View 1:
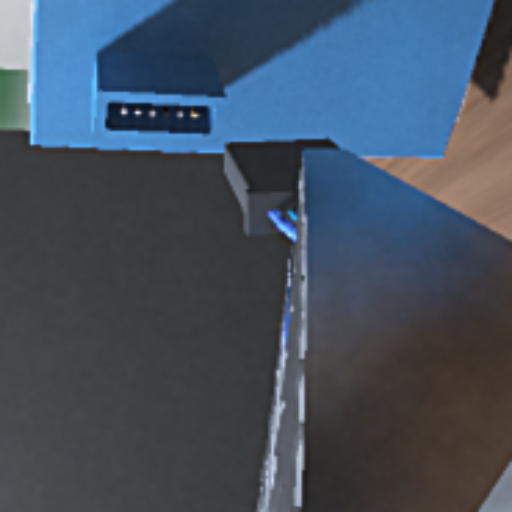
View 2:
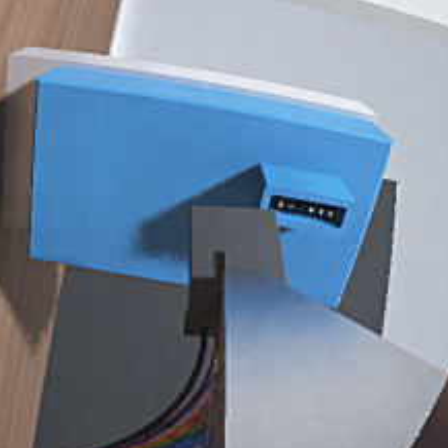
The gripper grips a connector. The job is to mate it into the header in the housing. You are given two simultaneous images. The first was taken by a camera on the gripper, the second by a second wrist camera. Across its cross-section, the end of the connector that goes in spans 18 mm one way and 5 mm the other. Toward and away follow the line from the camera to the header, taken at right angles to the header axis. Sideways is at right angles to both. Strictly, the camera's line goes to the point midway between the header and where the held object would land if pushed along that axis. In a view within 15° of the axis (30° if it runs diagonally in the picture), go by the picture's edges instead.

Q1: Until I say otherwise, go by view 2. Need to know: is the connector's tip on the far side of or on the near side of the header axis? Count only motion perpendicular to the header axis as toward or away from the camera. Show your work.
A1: View 2: tip at (231, 214), header at (307, 211)
View 1: tip at (277, 154), header at (160, 118)
Let g be the gap along the axis, d the offset away from view 2's camera, and s the offset to the right in view 2
s ≈ -16.3 mm
In view 2 it looks -5.7 mm out along the axis: 0.46 g + 0.88 d + 0.13 s = -5.7
In view 1 it looks 9.5 mm out along the axis: 0.53 g - 0.83 d + 0.19 s = 9.5
Solving: g = 9.6 mm, d = -9.1 mm
=> near side
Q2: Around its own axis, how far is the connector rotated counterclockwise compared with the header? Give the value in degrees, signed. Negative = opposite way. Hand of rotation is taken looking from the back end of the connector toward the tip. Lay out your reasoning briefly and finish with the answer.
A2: Across its tip, its midline runs from (188, 213) to (273, 216)
Matched to the header, that would run from (189, 209) to (272, 219)
So it's rolled about 6° counterclockwise
=> +6
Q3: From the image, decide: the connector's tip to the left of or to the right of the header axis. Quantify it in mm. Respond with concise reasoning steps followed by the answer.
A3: Tip at (231, 214), header at (307, 211)
Gap along the axis ≈ 9.5 mm
Pushed straight in, it lands at (229, 196)
Its miss has a component of 70.7 px left
Scale that way ≈ 4.35 px/mm
Offset = 70.7 / 4.35 = 16.3 mm
=> left, 16.3 mm
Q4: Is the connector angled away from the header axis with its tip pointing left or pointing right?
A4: right
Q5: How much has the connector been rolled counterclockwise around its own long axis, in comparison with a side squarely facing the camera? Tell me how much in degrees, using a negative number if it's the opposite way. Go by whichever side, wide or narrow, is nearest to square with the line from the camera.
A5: -10
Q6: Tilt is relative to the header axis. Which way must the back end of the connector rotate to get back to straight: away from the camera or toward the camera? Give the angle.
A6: Toward the camera, 19°
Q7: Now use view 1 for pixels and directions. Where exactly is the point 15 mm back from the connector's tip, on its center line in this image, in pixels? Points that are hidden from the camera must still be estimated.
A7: (298, 181)
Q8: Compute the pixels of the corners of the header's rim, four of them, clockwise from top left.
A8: (107, 101), (216, 106), (211, 134), (104, 129)
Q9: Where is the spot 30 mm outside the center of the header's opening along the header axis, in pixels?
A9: (181, 233)
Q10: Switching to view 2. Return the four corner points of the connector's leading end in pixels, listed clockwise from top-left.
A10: (189, 204), (275, 208), (271, 224), (188, 221)
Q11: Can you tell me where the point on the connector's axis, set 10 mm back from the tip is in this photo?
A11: (234, 251)
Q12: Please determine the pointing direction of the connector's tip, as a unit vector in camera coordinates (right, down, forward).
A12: [0.07, -0.71, 0.70]
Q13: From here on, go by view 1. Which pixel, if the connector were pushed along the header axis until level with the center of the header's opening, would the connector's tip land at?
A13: (264, 124)
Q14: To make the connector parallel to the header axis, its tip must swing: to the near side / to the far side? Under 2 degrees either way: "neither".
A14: near side
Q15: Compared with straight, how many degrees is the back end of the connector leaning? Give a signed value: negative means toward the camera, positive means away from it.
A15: -20°
